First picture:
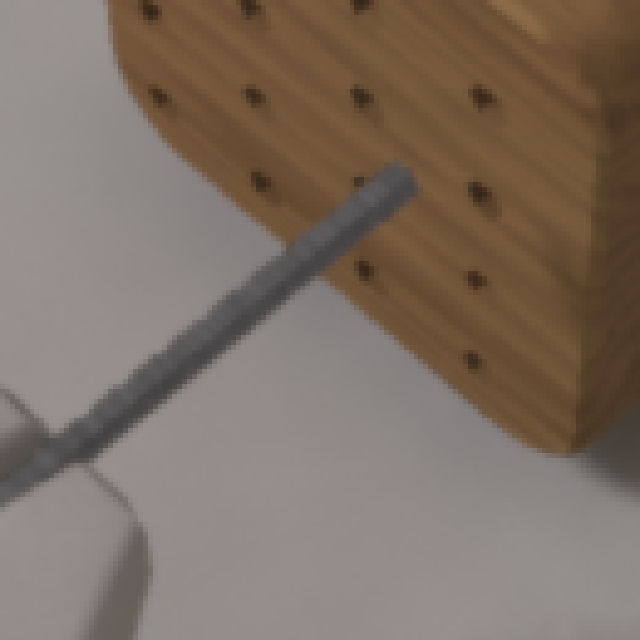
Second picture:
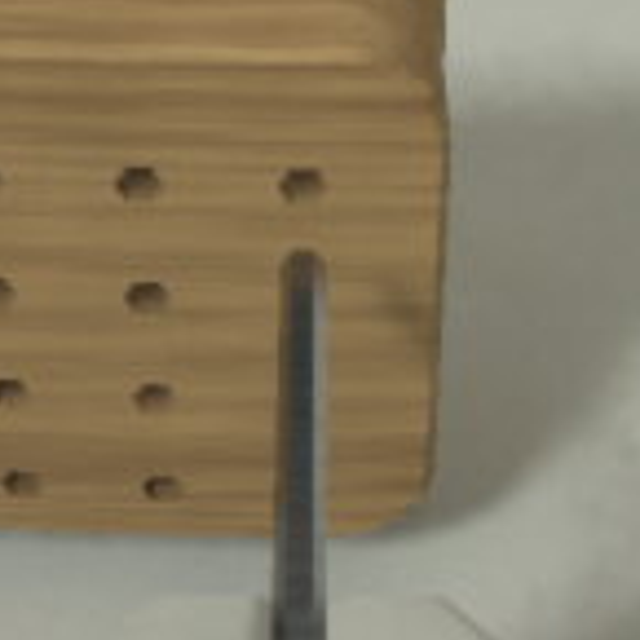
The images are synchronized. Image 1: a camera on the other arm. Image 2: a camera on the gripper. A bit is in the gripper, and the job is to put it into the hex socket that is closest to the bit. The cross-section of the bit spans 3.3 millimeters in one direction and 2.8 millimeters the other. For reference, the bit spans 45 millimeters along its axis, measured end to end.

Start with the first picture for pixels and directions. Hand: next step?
It's lined up and straight, so push it straight in.
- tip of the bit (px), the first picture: (405, 176)
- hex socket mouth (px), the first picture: (488, 106)
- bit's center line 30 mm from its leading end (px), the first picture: (92, 433)
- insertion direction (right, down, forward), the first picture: [0.70, -0.59, 0.41]
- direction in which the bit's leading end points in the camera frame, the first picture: [0.70, -0.59, 0.41]
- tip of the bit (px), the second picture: (303, 262)
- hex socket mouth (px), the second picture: (303, 187)
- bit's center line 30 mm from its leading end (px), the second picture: (299, 581)
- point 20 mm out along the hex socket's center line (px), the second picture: (300, 370)
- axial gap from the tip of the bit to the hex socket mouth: 8.5 mm
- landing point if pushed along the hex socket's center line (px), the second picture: (304, 189)
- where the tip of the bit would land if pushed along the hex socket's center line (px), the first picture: (489, 108)
